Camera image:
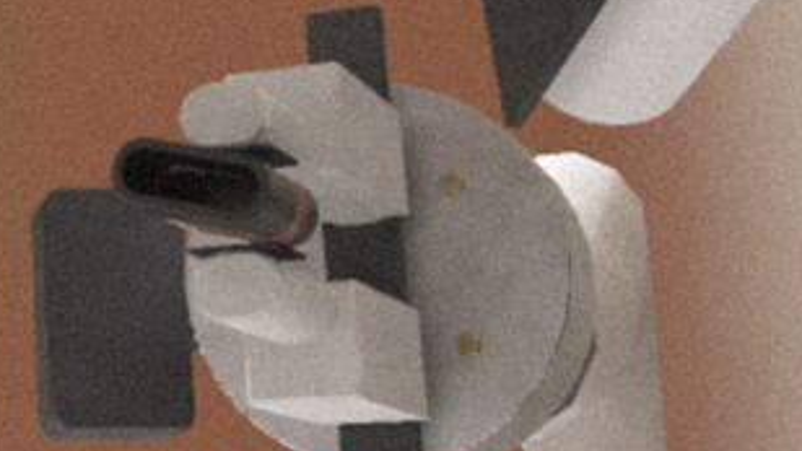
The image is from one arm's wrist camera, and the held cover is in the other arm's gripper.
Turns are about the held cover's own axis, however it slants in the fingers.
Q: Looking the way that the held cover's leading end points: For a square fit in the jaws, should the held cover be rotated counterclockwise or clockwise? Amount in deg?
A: 16° clockwise
